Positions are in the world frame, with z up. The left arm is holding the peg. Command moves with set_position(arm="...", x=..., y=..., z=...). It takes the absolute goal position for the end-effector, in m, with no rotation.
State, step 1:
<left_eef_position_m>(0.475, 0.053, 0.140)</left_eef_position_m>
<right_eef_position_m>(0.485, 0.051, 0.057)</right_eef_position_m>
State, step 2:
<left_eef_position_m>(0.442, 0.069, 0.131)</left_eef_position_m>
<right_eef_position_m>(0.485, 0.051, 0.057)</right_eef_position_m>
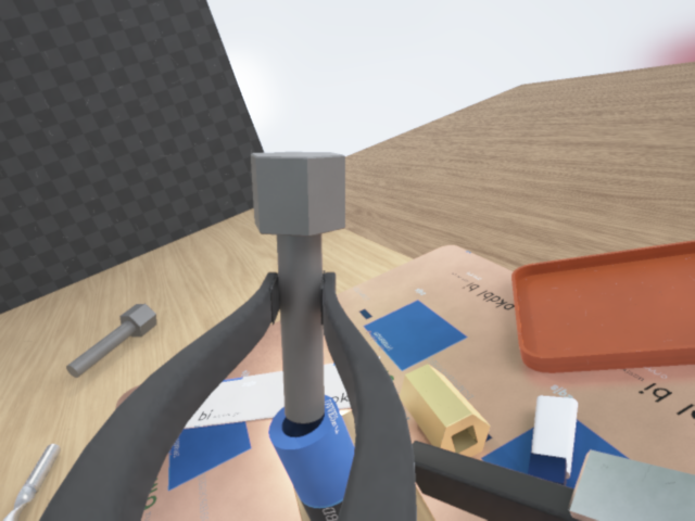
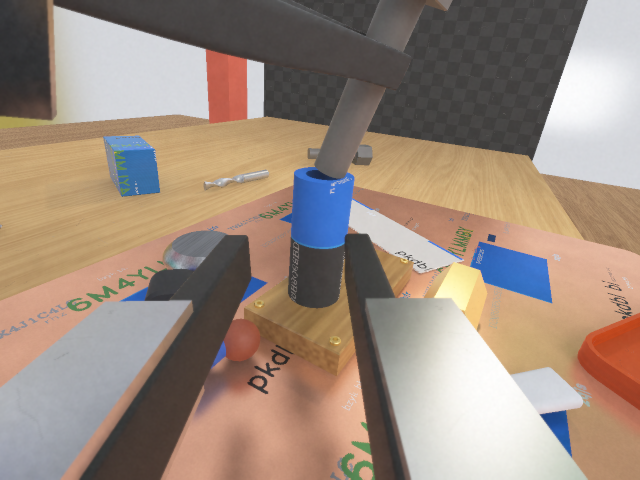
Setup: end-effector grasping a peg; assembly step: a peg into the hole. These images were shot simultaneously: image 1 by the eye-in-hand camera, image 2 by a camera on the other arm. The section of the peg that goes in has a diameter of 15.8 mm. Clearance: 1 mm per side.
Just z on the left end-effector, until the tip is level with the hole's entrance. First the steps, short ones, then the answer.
Now at (0.442, 0.069, 0.131)
Move by (0.000, 0.000, -0.003)
x: 0.442 + 0.000 = 0.442
y: 0.069 + 0.000 = 0.069
z: 0.131 - 0.003 = 0.128
=> set_position(arm="left", x=0.442, y=0.069, z=0.128)
